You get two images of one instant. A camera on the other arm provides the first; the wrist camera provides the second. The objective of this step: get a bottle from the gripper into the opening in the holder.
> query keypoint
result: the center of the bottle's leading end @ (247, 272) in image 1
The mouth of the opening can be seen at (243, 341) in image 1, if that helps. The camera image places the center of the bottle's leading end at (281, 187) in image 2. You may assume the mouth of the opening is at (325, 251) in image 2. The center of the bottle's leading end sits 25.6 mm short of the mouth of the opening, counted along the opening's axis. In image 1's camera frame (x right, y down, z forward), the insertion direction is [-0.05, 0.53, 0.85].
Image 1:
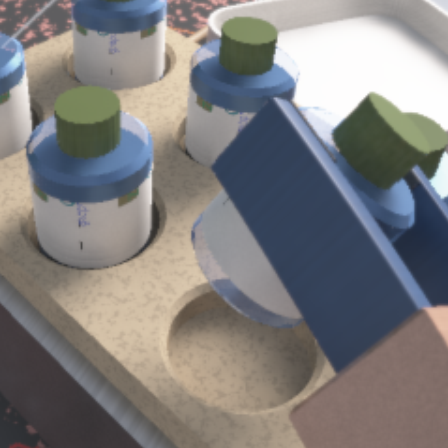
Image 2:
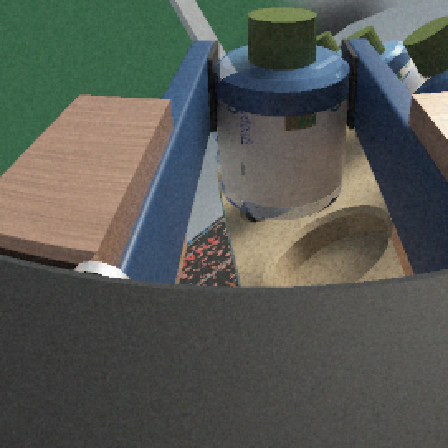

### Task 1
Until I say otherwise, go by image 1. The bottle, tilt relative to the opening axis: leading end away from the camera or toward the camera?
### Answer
Toward

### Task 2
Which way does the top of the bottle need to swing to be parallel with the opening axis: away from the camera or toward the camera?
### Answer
Toward

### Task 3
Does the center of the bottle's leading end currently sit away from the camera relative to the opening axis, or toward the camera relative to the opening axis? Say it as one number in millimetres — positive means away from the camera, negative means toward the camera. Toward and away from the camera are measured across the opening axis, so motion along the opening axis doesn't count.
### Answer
1.7

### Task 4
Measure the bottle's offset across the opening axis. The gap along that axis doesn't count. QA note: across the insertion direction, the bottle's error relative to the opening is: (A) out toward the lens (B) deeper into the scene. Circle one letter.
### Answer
B

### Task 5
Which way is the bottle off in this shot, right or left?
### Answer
It's off to the left.

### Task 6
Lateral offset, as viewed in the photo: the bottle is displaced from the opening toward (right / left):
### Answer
Left

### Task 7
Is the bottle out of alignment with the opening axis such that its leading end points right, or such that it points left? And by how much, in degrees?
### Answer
Left, 29°

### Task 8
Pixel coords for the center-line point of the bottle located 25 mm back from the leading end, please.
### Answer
(314, 205)

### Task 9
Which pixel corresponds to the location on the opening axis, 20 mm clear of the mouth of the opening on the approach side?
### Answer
(253, 294)

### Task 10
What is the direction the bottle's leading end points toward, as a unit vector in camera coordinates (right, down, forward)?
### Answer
[-0.56, 0.52, 0.65]

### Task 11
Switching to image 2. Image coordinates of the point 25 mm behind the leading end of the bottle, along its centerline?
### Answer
(282, 113)

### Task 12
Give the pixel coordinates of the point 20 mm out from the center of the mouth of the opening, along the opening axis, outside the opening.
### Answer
(293, 204)

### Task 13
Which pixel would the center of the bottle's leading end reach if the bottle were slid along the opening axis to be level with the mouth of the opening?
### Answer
(322, 247)

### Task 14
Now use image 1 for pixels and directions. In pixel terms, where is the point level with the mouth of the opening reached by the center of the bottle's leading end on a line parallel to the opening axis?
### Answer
(235, 334)

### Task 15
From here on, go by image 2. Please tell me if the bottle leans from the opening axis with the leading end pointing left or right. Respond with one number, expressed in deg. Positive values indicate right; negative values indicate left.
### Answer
-26

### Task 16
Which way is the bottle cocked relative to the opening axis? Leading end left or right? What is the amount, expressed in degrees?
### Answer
Left, 26°
